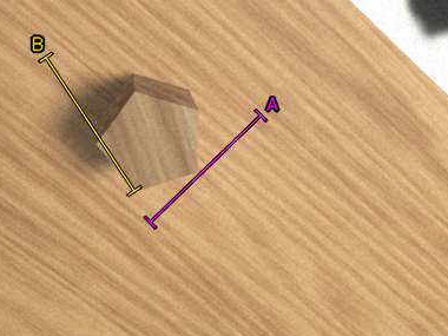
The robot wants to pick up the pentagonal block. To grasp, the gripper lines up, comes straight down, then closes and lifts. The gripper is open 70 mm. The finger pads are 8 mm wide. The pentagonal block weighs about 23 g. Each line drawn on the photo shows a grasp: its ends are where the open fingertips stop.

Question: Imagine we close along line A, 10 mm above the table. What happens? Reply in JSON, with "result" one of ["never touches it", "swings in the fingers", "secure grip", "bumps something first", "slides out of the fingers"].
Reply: {"result": "never touches it"}
